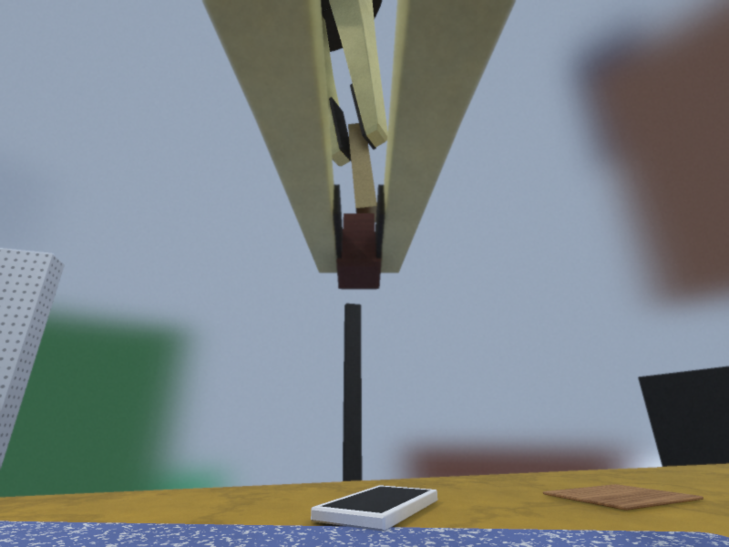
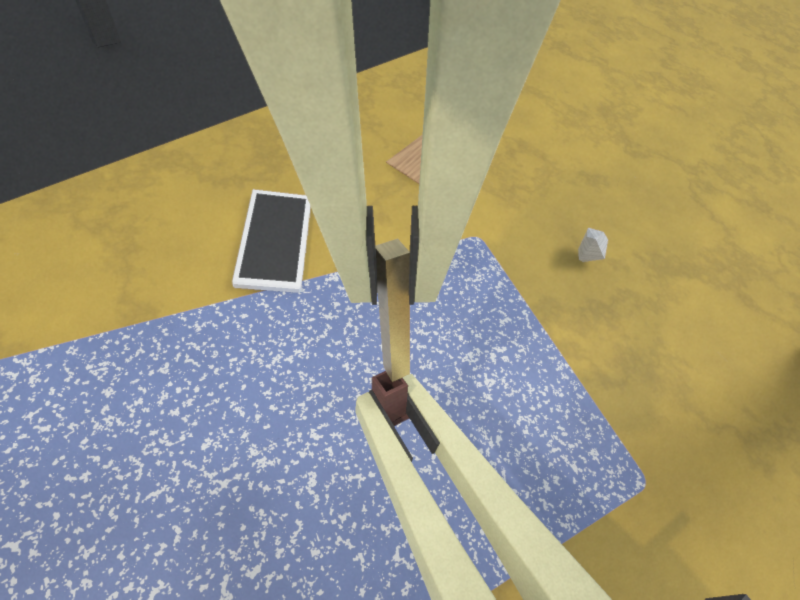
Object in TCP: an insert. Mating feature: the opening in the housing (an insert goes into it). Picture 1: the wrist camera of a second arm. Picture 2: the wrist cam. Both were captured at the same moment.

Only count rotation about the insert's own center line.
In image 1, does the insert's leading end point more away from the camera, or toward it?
toward
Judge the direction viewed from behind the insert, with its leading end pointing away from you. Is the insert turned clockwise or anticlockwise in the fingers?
anticlockwise
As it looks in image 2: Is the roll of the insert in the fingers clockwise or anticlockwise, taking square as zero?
anticlockwise
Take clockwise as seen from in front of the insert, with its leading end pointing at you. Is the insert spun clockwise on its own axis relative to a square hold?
yes
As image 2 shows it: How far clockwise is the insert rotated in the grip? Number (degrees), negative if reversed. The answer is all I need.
-26
